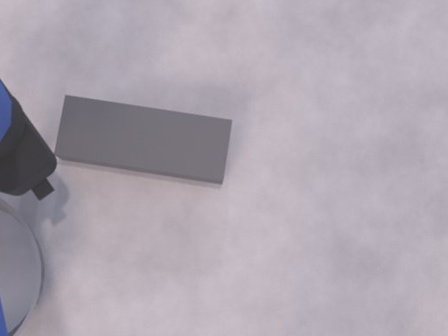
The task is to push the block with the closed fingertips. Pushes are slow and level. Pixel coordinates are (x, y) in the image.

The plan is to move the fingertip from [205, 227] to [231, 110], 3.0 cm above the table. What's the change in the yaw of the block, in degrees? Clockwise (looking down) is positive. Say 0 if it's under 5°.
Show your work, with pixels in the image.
In the image, it goes mostly up.
The center of mass is at [145, 140].
The push's line passes right of the center of mass.
Pushing up, right of the center of mass, turns it counterclockwise.
Answer: -37
